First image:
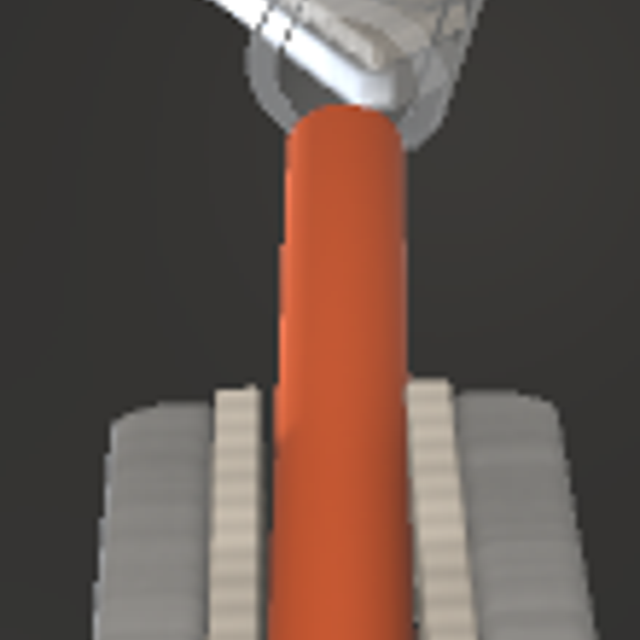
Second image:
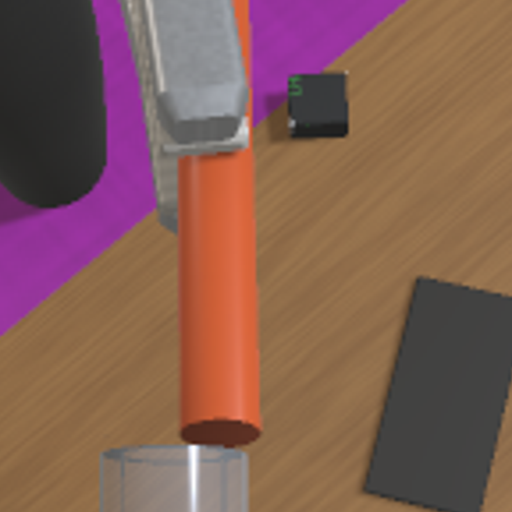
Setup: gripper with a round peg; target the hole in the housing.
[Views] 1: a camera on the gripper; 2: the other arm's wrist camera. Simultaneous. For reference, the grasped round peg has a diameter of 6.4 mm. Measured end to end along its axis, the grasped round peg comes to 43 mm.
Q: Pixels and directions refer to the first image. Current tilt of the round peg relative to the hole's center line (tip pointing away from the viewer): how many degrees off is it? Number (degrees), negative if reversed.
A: +4

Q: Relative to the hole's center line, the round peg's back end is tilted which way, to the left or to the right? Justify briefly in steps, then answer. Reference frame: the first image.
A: Tip at (345, 149)
30 mm back along its center line: (341, 570)
If it were straight, that would be at (191, 558)
The difference has a component of 143.7 px to the right
At about 22.21 px/mm, that's 143.7 / 22.21 = 6.5 mm
Its back end leans asin(6.5 / 30) = 13° that way, so its tip points to the left
Answer: Right

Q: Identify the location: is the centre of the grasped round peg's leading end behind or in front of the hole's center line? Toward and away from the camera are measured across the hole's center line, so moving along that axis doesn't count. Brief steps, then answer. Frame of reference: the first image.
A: The first image: tip at (345, 149), hole at (346, 78)
The second image: tip at (219, 434), hole at (173, 454)
Let g be the gap along the axis, d the offset away from the first image's camera, and s the offset to the right in the first image
s ≈ 1.3 mm
In the first image it looks 3.7 mm out along the axis: 0.64 g + 0.77 d - 0.01 s = 3.7
In the second image it looks 1.6 mm out along the axis: 0.99 g + 0.04 d - 0.12 s = 1.6
Solving: g = 1.6 mm, d = 3.5 mm
Answer: Behind
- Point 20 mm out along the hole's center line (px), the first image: (250, 324)
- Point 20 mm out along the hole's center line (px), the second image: (172, 209)
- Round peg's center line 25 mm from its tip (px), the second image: (215, 162)
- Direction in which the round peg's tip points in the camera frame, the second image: [-0.01, 0.92, -0.40]
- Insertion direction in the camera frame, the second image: [0.00, 0.98, -0.18]
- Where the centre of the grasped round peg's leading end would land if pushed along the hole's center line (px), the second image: (220, 455)
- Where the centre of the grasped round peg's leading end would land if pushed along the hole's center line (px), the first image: (352, 131)

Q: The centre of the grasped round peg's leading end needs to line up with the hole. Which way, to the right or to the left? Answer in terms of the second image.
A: Left

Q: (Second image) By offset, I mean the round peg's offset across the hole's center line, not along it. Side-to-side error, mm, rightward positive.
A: 3.7 mm
